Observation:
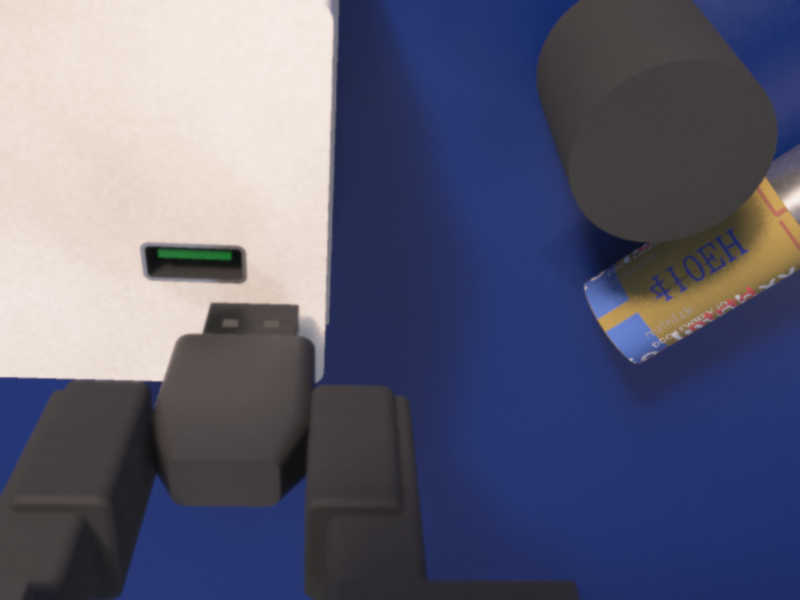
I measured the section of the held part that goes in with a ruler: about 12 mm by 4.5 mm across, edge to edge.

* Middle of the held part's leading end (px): [255, 316]
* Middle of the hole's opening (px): [194, 263]
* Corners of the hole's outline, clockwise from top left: [143, 245], [241, 248], [243, 280], [147, 277]
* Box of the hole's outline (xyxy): [143, 245, 243, 280]
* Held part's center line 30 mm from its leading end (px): [229, 455]
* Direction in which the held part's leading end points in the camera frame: [-0.05, -0.49, 0.87]
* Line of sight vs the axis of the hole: 37.5°
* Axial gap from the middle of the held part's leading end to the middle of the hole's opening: 3 mm
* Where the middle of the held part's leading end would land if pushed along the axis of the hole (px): [257, 304]
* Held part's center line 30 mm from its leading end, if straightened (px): [232, 489]
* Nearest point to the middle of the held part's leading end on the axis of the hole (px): [191, 275]
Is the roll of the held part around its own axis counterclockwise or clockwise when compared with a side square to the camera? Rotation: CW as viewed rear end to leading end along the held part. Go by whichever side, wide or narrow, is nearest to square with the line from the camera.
Counterclockwise
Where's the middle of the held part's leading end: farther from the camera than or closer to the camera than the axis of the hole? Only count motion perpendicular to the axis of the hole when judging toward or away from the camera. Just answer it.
Farther
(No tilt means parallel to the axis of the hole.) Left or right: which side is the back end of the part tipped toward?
Left
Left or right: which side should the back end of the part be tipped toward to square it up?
Right
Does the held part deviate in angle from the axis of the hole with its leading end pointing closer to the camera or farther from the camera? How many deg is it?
Farther, 9.6°
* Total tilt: 9.8°
